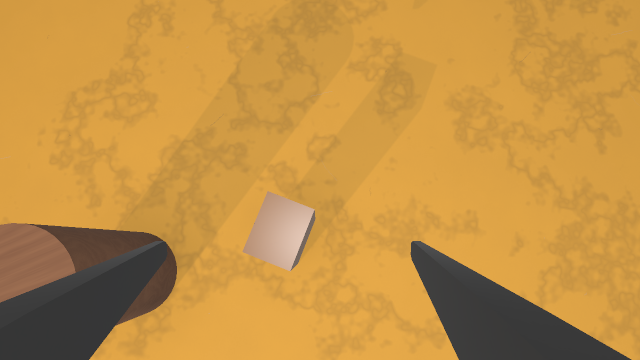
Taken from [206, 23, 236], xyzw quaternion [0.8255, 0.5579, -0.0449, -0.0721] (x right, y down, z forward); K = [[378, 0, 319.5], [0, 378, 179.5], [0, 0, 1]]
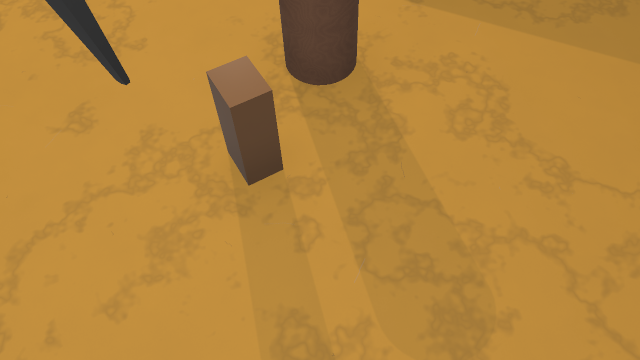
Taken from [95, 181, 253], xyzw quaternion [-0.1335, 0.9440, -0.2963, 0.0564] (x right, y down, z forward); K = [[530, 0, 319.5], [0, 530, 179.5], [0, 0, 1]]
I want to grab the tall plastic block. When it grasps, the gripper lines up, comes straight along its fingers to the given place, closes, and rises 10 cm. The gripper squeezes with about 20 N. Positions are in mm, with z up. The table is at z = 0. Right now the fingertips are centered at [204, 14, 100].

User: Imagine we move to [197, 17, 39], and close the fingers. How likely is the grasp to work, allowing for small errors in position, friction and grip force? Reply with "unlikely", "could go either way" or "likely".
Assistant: likely

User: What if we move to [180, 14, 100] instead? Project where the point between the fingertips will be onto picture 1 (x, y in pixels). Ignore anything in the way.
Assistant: [265, 186]

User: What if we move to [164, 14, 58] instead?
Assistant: [265, 169]
